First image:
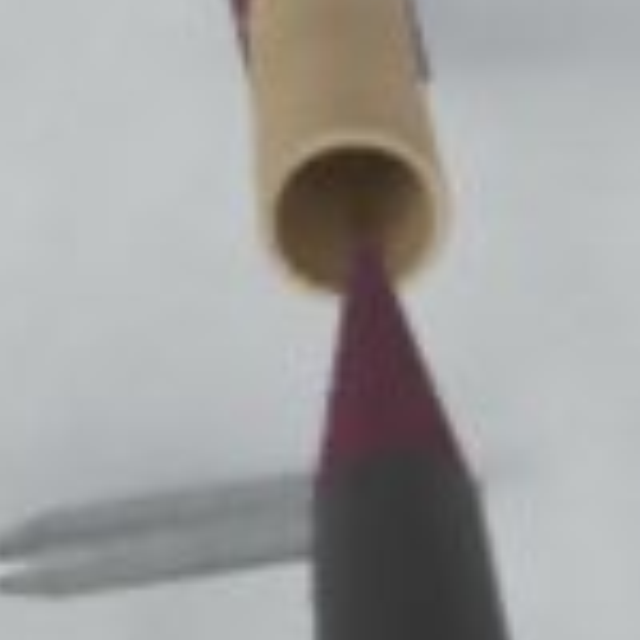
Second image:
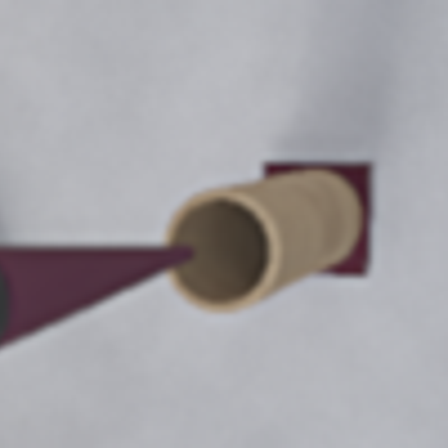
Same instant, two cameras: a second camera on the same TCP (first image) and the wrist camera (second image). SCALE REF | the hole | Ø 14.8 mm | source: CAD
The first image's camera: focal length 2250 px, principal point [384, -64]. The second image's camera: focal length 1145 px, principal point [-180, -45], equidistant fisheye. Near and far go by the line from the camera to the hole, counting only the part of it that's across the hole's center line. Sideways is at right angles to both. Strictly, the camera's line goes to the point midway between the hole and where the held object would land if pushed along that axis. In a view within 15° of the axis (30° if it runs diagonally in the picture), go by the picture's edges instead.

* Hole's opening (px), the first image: [354, 219]
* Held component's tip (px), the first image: [363, 243]
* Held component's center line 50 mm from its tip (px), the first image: [397, 527]
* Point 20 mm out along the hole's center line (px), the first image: [368, 325]
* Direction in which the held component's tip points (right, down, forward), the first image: [-0.05, -0.23, 0.97]
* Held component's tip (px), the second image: [187, 252]
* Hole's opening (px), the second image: [219, 251]
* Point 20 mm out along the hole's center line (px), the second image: [166, 268]
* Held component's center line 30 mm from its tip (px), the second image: [69, 280]
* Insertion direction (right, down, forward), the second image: [0.63, 0.12, 0.77]
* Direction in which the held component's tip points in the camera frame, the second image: [0.69, 0.12, 0.72]
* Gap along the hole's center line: 8 mm
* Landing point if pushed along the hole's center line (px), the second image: [208, 246]
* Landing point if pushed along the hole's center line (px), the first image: [357, 202]

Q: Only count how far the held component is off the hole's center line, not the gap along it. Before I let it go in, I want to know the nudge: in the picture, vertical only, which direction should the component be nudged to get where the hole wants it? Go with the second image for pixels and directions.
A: Down

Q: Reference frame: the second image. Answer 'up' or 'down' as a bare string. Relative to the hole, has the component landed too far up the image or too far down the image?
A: up

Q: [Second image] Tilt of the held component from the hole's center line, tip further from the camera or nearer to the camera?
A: Nearer

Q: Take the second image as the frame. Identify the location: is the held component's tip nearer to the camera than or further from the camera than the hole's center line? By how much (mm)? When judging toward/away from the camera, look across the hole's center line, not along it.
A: Further, 1 mm

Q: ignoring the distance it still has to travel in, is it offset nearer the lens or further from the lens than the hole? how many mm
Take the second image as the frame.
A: further from the lens, 1 mm
